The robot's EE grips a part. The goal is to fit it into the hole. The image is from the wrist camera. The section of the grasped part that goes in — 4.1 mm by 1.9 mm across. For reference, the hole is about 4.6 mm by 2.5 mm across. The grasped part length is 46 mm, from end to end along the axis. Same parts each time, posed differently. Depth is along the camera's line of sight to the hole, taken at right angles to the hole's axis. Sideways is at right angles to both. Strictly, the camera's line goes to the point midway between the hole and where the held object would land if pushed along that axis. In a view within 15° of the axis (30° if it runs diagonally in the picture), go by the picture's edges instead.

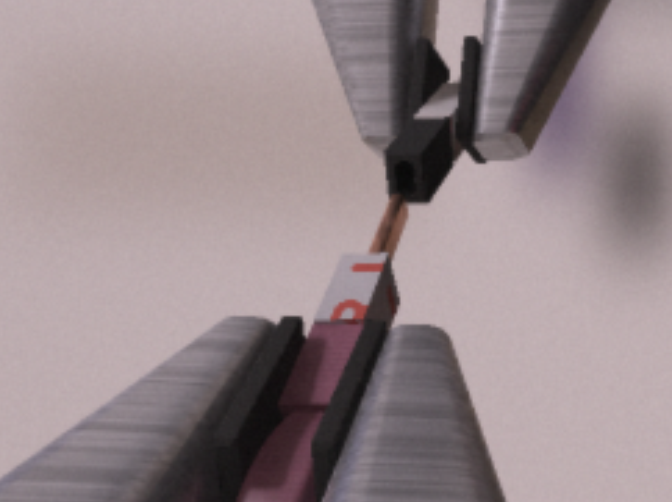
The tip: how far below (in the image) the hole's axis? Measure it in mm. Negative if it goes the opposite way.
3.3
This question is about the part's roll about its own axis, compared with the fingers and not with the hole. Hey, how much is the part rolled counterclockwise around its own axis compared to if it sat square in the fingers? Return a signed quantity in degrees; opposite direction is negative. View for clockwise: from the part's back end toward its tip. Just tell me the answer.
5.5
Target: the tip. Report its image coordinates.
(400, 205)
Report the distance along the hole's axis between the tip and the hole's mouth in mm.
0.8 mm

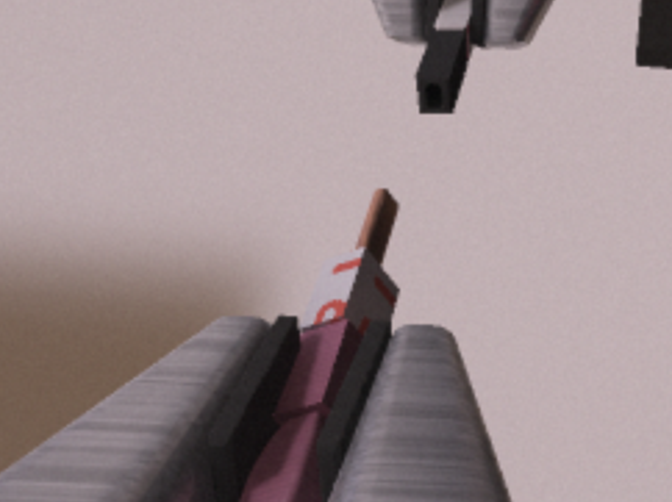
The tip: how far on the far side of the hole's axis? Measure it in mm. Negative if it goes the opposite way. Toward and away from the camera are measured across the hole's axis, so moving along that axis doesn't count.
-3.1
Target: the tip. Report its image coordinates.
(386, 199)
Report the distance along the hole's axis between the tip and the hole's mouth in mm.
25.9 mm

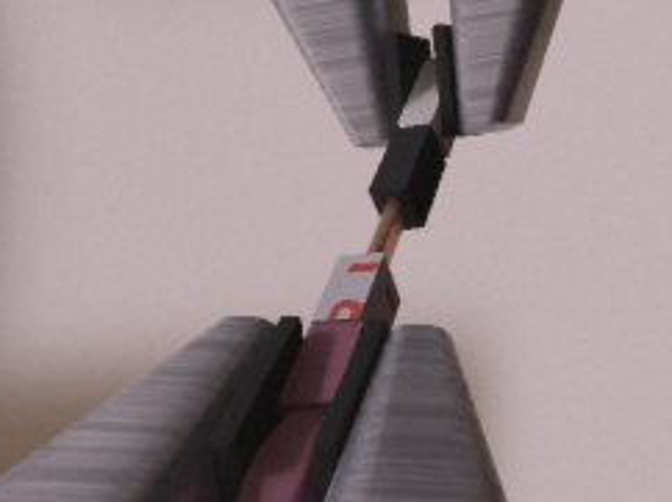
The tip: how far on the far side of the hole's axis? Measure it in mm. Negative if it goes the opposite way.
-1.1
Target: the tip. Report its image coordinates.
(398, 206)
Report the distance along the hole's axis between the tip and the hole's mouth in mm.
0.2 mm

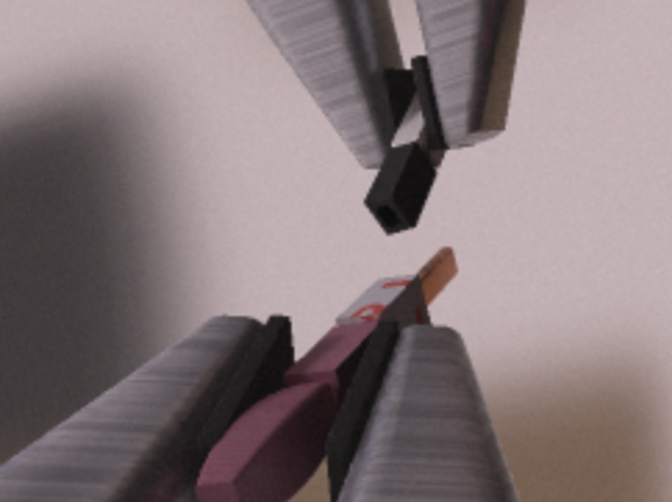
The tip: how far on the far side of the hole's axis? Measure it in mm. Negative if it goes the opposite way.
-16.3
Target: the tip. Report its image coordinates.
(449, 260)
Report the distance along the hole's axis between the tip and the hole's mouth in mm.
19.2 mm

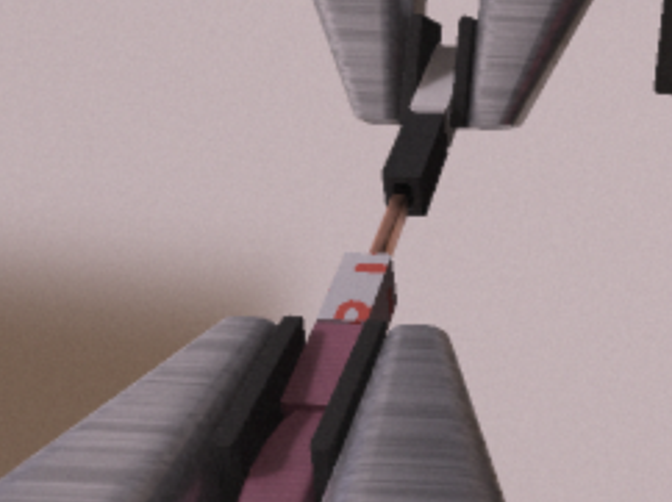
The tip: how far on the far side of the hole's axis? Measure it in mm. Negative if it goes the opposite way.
0.0
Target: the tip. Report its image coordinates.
(400, 205)
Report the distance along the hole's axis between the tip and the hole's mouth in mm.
1.6 mm

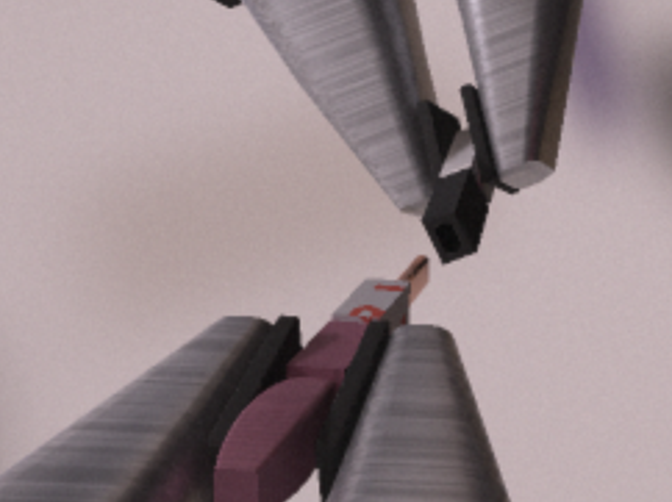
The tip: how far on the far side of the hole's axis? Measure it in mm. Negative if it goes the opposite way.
1.7
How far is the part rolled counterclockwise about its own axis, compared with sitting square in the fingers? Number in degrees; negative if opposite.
0.3
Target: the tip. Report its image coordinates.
(422, 269)
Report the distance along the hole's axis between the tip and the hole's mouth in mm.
6.3 mm

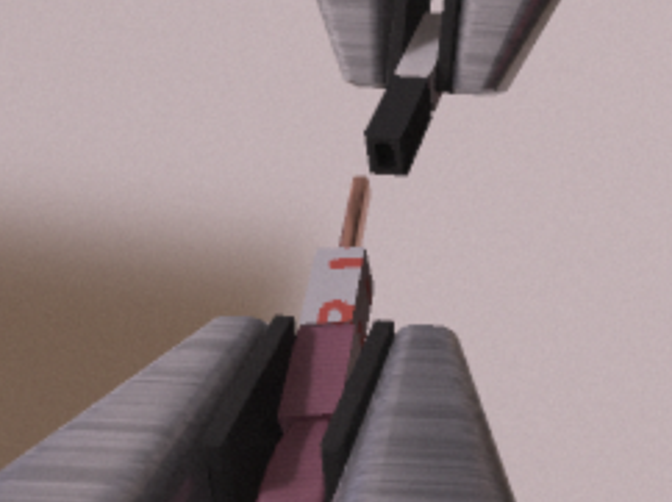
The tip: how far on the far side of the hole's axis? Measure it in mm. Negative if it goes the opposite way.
-2.2
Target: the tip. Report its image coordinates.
(362, 185)
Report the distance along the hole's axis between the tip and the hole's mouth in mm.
8.3 mm

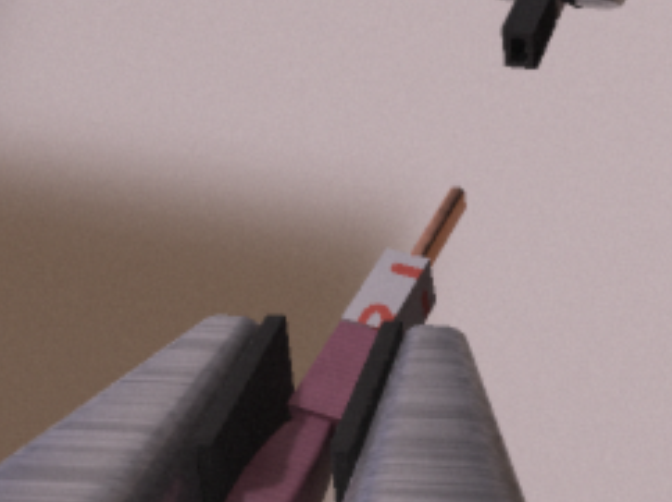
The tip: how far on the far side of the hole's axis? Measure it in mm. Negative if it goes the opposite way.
1.0
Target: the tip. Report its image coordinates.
(458, 197)
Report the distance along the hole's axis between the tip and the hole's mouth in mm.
29.9 mm
